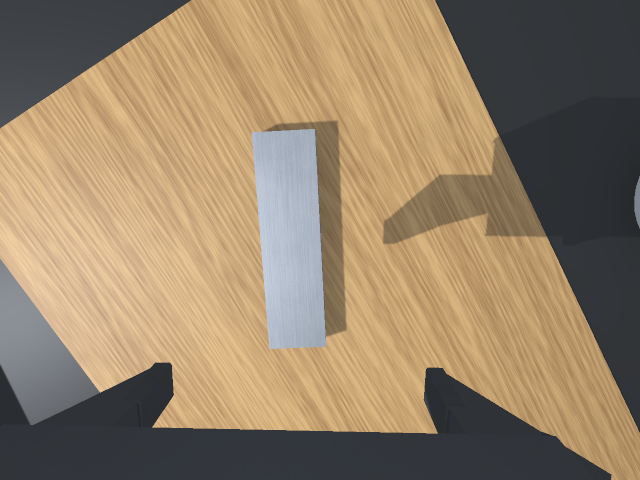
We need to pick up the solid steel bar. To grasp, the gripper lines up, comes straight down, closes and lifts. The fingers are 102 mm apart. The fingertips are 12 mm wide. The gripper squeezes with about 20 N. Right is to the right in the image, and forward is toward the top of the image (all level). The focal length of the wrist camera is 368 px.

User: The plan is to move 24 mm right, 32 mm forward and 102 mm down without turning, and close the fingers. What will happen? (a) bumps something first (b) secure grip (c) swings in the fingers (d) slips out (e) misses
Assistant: a

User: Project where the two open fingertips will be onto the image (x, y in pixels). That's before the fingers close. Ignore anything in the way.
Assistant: [268, 250] and [422, 252]

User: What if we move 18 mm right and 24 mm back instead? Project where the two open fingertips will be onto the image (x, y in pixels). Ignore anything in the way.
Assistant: [219, 431] and [464, 437]

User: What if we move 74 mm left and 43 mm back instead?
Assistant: [10, 467] and [246, 473]

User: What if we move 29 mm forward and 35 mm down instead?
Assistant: [198, 285] and [408, 289]

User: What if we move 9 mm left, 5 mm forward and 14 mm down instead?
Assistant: [164, 351] and [395, 355]

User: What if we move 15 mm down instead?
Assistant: [187, 360] and [415, 364]

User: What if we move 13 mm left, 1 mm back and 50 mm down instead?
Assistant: [187, 329] and [375, 332]

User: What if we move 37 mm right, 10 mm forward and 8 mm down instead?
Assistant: [267, 347] and [510, 352]
